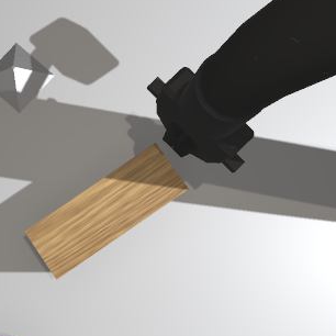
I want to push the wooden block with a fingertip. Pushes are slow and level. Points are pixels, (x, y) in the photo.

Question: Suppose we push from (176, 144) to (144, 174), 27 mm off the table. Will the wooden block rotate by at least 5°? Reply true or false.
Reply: false
